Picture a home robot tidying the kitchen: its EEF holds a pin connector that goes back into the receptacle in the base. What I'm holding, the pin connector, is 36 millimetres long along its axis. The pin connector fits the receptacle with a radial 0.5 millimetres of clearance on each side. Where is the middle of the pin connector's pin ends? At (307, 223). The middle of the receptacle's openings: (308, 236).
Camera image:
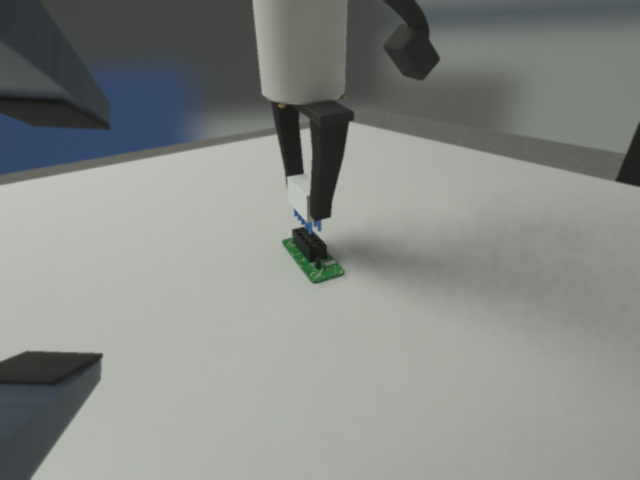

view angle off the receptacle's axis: 60.9°
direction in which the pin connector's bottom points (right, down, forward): [0.00, 0.85, 0.53]
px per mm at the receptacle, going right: 1.2
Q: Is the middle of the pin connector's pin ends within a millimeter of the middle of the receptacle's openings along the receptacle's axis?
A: no
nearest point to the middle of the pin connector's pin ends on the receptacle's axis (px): (307, 223)
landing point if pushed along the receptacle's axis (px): (307, 236)
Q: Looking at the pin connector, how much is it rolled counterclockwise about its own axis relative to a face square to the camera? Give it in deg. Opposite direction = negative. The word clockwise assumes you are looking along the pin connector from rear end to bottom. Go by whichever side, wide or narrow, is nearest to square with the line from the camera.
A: 22.7
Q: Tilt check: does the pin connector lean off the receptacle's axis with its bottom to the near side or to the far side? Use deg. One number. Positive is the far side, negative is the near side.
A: 2.7
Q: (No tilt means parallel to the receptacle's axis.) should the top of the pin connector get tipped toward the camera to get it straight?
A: no
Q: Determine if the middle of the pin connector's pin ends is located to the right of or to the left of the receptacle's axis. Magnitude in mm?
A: 0.7 mm left
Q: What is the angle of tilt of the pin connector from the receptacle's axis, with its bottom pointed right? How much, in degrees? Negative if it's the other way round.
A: -1.4
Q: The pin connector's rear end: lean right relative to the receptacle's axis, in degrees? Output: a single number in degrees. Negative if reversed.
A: 1.4
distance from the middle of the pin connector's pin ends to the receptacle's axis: 1.5 mm
